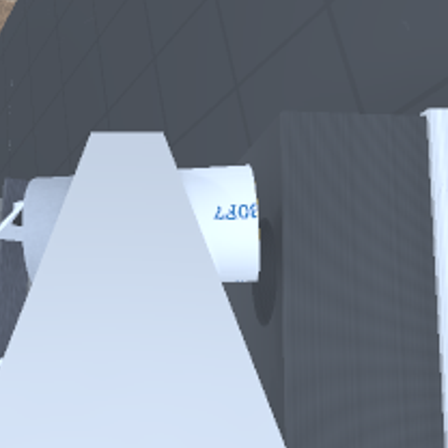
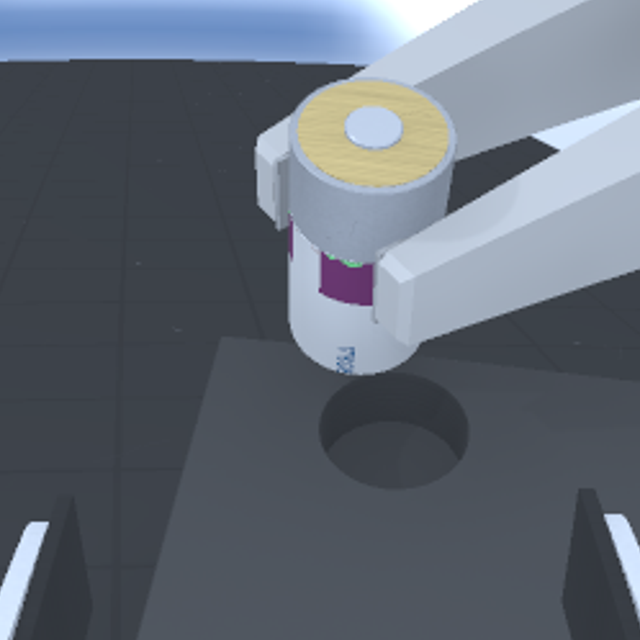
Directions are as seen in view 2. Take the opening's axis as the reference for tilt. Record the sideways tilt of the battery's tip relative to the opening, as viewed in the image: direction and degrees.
Left, 3°
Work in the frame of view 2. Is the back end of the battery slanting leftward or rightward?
It slants rightward.
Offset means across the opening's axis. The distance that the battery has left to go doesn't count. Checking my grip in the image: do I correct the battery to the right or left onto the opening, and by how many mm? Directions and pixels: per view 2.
Right, 7 mm
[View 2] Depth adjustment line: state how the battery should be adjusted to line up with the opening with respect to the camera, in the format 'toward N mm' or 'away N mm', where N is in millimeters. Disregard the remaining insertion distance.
toward 21 mm
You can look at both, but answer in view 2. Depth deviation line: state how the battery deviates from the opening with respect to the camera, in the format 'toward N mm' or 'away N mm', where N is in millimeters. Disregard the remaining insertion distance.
away 21 mm
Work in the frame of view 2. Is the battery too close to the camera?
No.
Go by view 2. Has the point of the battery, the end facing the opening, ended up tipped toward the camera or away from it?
Away from it
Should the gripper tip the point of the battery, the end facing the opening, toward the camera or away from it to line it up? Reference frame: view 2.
Toward the camera
